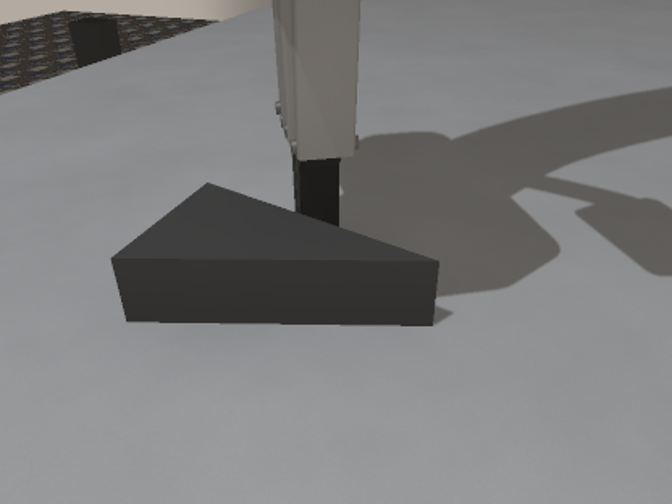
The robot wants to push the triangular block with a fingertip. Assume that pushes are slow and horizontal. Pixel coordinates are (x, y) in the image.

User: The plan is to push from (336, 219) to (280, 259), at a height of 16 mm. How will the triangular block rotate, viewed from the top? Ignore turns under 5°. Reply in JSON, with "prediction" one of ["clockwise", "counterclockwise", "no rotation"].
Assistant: {"prediction": "clockwise"}
